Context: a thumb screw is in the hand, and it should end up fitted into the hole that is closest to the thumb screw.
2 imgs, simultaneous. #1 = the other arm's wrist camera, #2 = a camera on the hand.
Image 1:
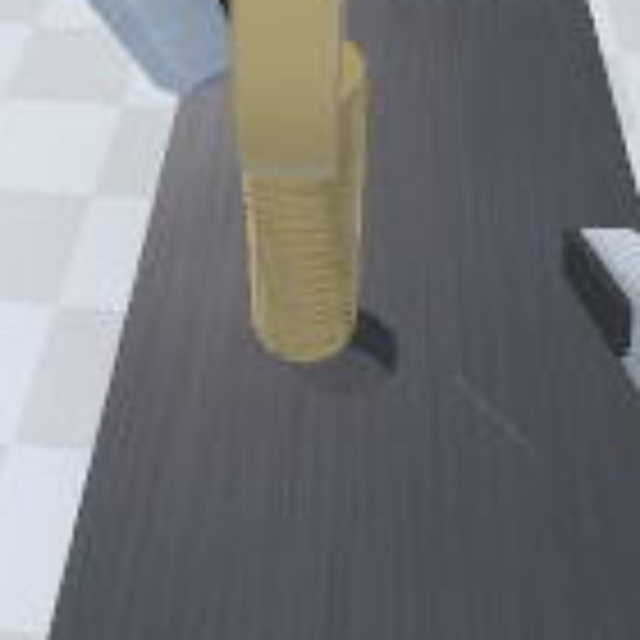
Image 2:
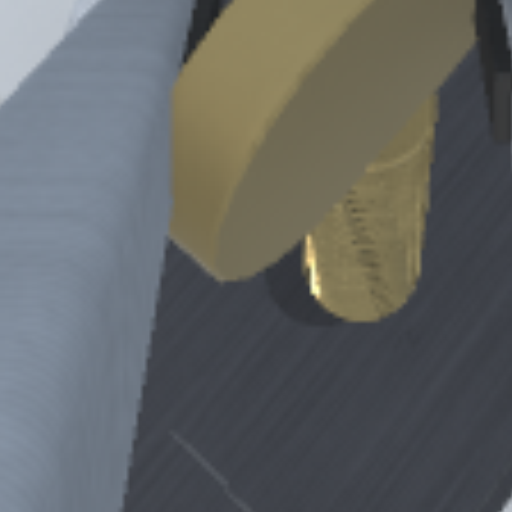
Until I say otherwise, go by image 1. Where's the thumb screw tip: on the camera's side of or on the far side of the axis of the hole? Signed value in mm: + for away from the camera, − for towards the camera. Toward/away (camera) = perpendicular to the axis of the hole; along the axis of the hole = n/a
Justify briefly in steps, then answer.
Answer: Image 1: leading end at [304, 319], hole at [344, 349]
Image 2: leading end at [362, 265], hole at [322, 264]
Let g be the gap along the axis, d the offset away from image 1's camera, and s the offset to the right in image 1
s ≈ -4.0 mm
In image 1 it looks 2.4 mm out along the axis: 0.61 g + 0.79 d + 0.02 s = 2.4
In image 2 it looks -0.8 mm out along the axis: 0.29 g - 0.62 d + 0.73 s = -0.8
Solving: g = 5.3 mm, d = -0.9 mm
Final answer: -0.9
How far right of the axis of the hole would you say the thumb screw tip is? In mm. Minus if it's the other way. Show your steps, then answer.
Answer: Leading end at [304, 319], hole at [344, 349]
Gap along the axis ≈ 5.4 mm
Pushed straight in, it lands at [303, 355]
Its miss has a component of 40.6 px left
Scale that way ≈ 10.23 px/mm
Offset = 40.6 / 10.23 = 4.0 mm
Final answer: -4.0
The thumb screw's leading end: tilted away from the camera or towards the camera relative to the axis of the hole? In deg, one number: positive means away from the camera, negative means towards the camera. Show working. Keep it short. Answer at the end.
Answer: If it were straight, the thumb screw would be seen about 39° from end-on
It's seen about 35° from end-on
Its tail end leans 39 - 35 = 4° towards the camera, so its leading end points away from the camera
Final answer: 4
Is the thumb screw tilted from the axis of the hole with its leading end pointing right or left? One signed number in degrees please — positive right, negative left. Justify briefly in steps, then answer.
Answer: Leading end at [304, 319]
30 mm back along its center line: [303, 89]
If it were straight, that would be at [305, 73]
The difference has a component of 1.7 px left
At about 12.75 px/mm, that's 1.7 / 12.75 = 0.1 mm
Its tail end leans asin(0.1 / 30) = 0° that way
Final answer: 0
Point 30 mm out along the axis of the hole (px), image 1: [354, 118]
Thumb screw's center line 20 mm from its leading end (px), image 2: [364, 173]
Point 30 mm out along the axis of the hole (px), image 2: [300, 142]
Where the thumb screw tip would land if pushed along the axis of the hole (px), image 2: [364, 283]
